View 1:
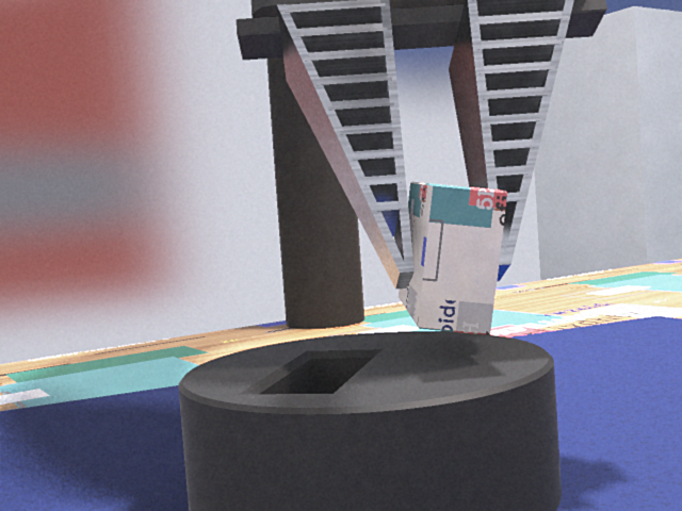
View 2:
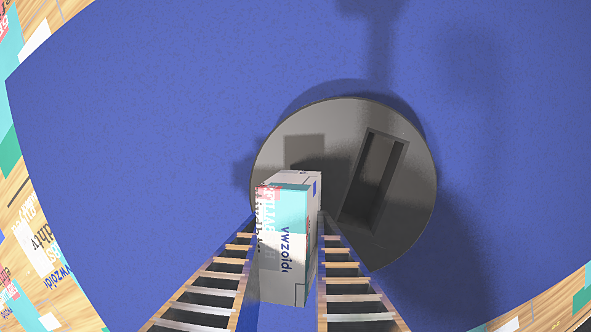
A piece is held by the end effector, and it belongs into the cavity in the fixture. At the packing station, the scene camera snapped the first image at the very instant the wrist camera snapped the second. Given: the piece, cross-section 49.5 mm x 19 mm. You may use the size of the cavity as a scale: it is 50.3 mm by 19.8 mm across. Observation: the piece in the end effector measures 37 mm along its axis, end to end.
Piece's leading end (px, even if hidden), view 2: (300,219)
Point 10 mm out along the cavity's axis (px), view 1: (315,332)
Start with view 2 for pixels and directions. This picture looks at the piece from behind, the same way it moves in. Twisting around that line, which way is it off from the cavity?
Counterclockwise.
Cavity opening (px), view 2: (371,184)
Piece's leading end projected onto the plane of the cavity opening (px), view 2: (301,212)
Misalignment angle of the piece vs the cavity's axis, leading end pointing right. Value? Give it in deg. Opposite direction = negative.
+9
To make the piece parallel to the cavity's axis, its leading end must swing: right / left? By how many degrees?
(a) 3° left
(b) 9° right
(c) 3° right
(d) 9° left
d
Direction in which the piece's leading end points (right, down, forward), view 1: [-0.10, 0.99, 0.10]
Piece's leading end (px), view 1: (439,315)
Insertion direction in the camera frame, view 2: [0.06, -0.21, 0.98]
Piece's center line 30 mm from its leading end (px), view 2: (285,245)
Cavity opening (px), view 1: (318,369)
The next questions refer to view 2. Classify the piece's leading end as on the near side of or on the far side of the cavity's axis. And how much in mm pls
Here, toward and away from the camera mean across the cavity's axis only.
Far side, 6 mm
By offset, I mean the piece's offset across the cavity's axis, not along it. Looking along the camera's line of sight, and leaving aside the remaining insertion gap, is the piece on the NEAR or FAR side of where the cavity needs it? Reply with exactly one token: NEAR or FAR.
FAR
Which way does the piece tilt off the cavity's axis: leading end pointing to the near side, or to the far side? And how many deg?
Far side, 5°
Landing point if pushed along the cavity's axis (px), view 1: (441,349)
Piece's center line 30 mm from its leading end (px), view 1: (450,211)
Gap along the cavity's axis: 10 mm
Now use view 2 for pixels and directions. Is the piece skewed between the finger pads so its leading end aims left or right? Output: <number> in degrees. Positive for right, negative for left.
+10
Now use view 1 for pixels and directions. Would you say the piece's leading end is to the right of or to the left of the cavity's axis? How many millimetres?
Right, 35 mm
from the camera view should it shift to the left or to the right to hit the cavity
to the left
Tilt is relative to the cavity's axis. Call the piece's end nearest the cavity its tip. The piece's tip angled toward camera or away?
away
